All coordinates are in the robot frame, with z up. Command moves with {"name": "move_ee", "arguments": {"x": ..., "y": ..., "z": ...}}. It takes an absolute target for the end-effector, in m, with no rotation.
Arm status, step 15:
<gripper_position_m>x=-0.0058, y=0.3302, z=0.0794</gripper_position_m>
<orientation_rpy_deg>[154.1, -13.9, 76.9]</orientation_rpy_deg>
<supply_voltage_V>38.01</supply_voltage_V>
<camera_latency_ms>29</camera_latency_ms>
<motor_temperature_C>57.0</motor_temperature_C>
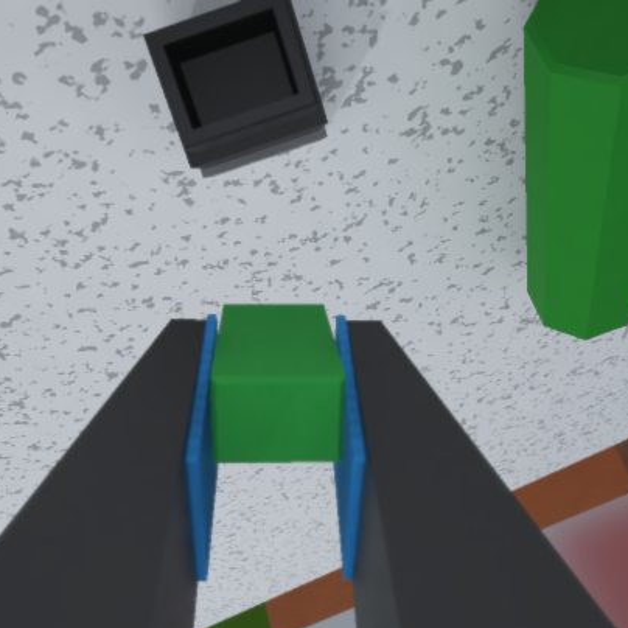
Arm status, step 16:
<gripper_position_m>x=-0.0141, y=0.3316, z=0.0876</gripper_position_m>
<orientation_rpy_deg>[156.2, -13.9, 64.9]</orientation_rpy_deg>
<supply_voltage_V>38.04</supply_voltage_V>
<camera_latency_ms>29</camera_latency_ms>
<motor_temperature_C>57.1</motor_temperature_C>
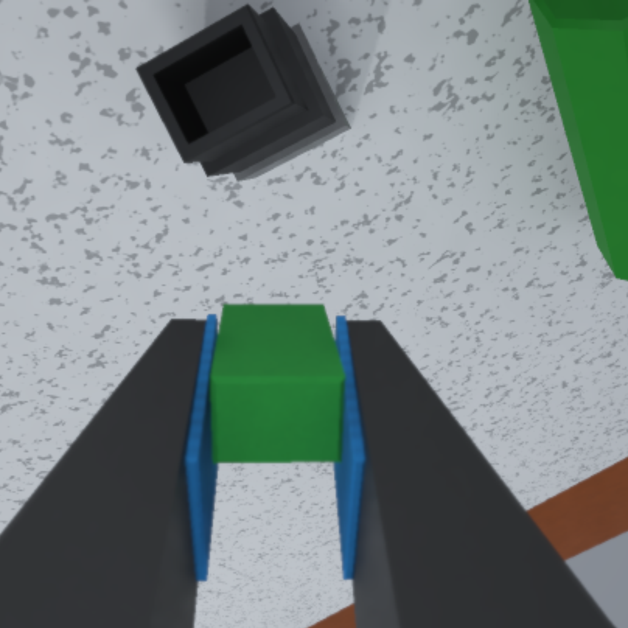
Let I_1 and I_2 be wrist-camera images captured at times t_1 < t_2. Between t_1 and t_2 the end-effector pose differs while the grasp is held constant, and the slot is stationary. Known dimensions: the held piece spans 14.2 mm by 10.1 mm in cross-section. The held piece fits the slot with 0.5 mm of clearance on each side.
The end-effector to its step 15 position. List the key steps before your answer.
Now at x=-0.0141, y=0.3316, z=0.0876
Move by x=0.0083, y=-0.0014, z=-0.0082
x: -0.0141 + 0.0083 = -0.0058
y: 0.3316 - 0.0014 = 0.3302
z: 0.0876 - 0.0082 = 0.0794
Final answer: {"name": "move_ee", "arguments": {"x": -0.0058, "y": 0.3302, "z": 0.0794}}
